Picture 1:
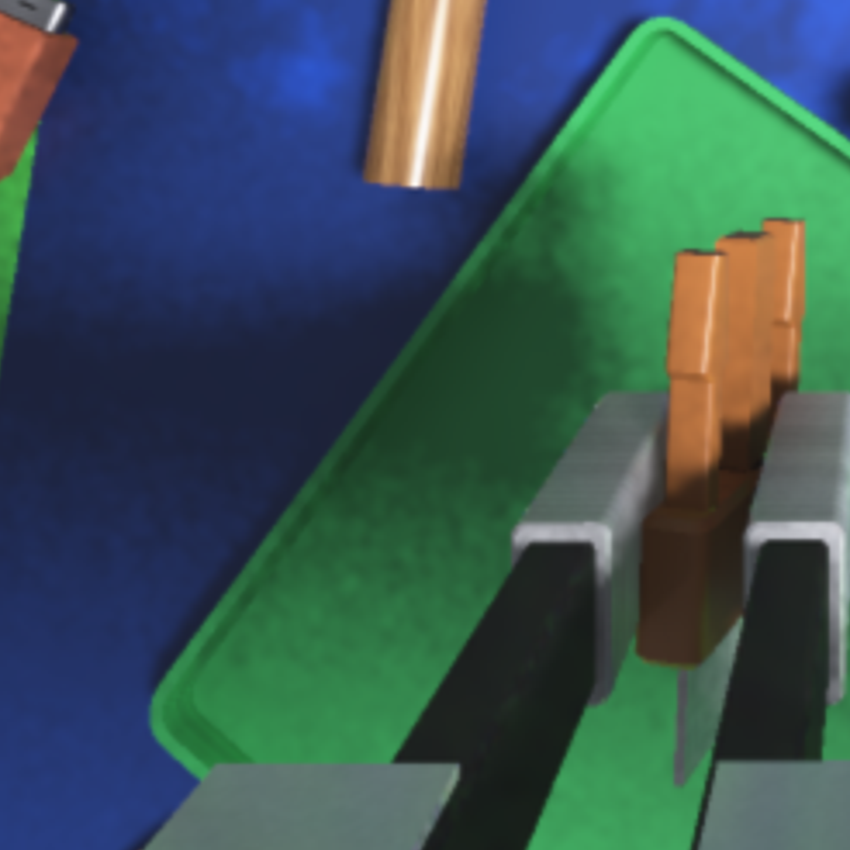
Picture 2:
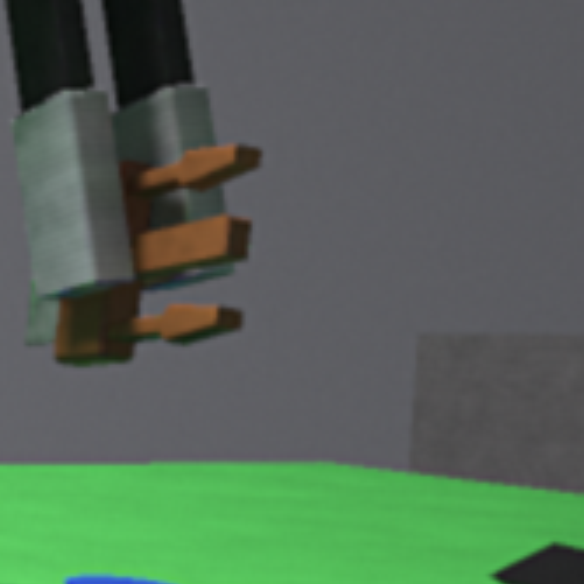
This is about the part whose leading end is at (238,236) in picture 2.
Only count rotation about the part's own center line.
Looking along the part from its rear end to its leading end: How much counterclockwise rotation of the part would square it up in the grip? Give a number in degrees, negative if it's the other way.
-13
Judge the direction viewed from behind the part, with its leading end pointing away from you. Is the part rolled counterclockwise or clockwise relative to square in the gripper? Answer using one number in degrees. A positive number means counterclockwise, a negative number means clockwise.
+13
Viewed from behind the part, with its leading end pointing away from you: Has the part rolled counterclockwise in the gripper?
Yes
